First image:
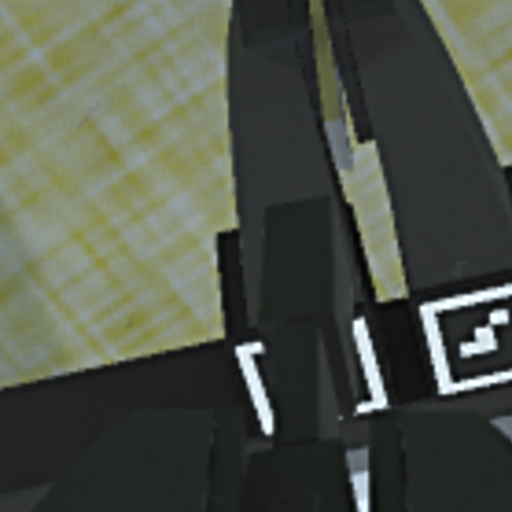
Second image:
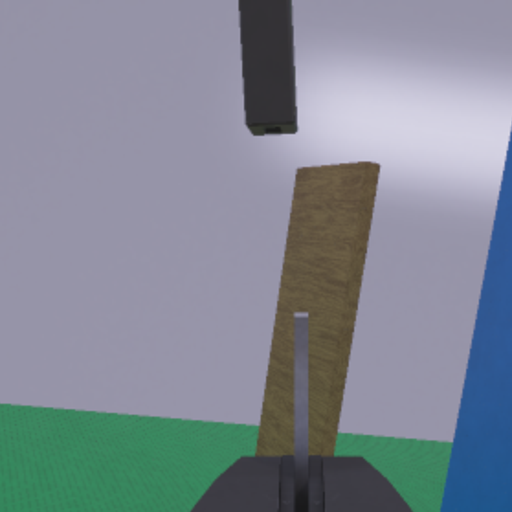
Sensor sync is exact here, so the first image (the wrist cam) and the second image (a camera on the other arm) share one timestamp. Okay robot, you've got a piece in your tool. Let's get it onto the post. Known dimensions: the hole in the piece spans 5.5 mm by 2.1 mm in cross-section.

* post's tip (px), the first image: [339, 145]
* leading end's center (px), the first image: [308, 248]
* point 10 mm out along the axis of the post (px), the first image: [346, 194]
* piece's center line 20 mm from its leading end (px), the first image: [307, 375]
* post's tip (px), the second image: [301, 315]
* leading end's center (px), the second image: [272, 130]
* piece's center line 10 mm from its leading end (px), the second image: [268, 42]
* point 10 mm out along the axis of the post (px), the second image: [301, 232]
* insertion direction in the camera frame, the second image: [0.00, 0.98, 0.21]
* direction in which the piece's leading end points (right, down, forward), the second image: [0.05, 0.98, 0.18]
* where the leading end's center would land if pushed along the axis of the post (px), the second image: [273, 313]
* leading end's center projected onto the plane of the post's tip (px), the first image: [297, 132]
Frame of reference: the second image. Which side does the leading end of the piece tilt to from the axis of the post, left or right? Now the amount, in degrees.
3° right
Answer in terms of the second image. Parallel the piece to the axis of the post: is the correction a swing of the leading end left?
yes
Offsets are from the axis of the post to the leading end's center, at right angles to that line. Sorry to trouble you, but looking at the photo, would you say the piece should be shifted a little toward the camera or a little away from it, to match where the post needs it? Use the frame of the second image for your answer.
toward
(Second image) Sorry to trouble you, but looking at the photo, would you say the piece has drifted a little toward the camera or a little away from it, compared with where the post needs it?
away
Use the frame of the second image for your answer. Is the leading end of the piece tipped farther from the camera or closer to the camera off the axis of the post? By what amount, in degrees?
2° closer
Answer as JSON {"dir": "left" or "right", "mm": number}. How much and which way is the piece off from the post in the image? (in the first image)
{"dir": "left", "mm": 3.7}
